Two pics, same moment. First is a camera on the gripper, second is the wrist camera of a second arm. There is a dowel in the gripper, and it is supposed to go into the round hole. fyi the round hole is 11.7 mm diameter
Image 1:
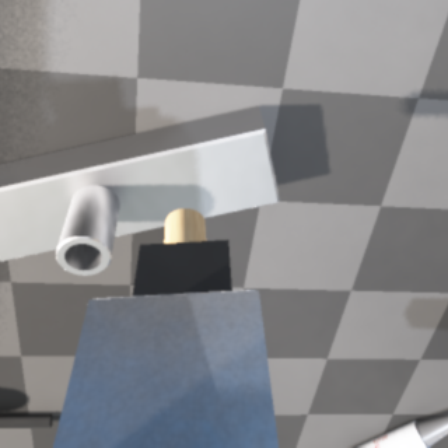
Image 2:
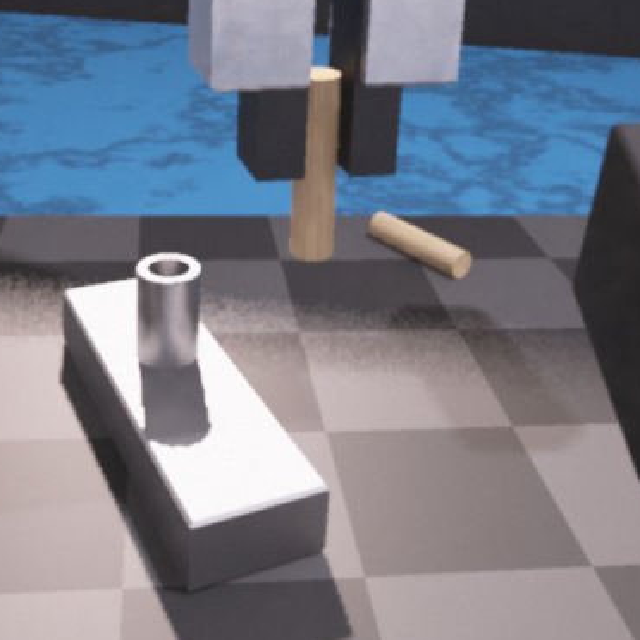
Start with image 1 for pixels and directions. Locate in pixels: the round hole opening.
(83, 257)
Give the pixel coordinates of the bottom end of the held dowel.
(185, 223)
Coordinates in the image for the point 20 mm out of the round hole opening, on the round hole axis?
(70, 311)
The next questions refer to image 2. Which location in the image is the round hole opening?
(168, 267)
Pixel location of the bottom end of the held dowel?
(311, 251)
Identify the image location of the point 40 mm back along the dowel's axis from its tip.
(317, 87)
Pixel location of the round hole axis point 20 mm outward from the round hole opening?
(170, 197)
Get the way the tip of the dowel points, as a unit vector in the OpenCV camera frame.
[-0.02, 0.96, 0.29]
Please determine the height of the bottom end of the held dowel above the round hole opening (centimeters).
1.86 cm
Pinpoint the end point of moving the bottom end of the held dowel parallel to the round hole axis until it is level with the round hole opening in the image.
(306, 322)
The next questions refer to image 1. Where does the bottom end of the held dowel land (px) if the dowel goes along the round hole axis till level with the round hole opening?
(185, 178)
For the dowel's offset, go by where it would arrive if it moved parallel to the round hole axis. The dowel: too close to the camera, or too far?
Too close
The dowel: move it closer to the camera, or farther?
Farther
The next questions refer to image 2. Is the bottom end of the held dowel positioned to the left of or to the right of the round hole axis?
Right
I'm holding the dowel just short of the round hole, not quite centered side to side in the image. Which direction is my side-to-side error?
Rightward.
